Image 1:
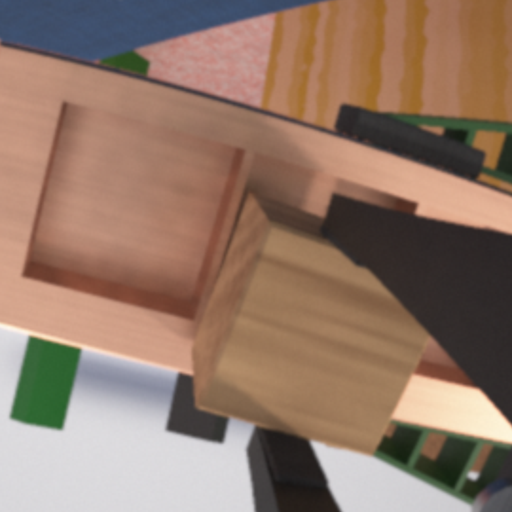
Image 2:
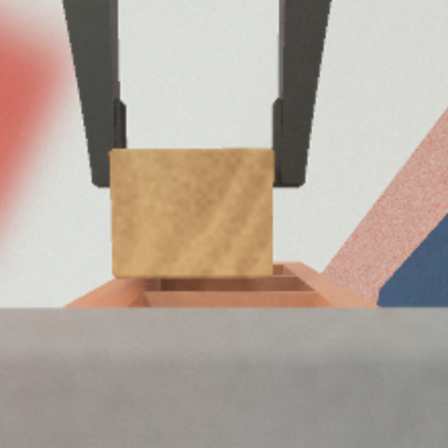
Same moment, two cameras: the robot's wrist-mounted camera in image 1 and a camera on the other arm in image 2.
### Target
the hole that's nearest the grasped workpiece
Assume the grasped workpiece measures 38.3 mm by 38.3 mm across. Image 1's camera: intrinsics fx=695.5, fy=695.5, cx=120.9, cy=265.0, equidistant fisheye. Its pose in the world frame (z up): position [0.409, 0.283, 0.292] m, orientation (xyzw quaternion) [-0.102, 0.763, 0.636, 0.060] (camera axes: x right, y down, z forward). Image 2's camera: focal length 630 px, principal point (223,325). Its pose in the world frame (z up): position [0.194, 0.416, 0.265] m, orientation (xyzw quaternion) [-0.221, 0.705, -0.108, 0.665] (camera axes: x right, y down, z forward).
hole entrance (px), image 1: (312,263)
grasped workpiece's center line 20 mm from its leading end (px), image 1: (316,329)
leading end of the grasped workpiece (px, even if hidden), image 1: (298,297)

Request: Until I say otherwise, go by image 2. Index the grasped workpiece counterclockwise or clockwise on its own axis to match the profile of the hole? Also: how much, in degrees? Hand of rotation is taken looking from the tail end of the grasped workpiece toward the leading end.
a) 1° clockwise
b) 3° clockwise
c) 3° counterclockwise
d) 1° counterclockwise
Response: c
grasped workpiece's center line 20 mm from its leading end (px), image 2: (198,198)

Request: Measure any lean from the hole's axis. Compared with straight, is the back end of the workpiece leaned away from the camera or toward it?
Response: Away from the camera
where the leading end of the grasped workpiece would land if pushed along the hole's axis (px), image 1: (296,294)

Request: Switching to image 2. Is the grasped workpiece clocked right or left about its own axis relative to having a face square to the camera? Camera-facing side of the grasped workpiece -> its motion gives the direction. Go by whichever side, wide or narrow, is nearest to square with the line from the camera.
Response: left
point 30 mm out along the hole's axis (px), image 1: (349,308)
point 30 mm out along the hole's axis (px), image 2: (229,166)
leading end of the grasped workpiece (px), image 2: (199,274)
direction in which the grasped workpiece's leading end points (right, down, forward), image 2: [0.00, 0.99, 0.14]

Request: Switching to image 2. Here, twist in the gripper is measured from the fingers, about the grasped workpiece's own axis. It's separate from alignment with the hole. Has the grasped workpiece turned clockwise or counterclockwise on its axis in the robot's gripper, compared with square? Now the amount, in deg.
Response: 4° clockwise
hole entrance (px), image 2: (229,282)
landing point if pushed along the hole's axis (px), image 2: (199,281)
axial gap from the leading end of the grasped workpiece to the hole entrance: 1.9 mm
